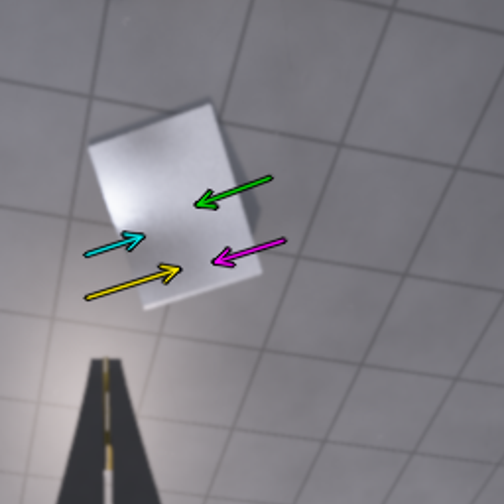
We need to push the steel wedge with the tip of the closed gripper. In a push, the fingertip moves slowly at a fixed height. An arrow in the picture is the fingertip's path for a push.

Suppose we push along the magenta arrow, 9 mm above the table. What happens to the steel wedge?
It slides, and turns clockwise by about 20° (seen from above).
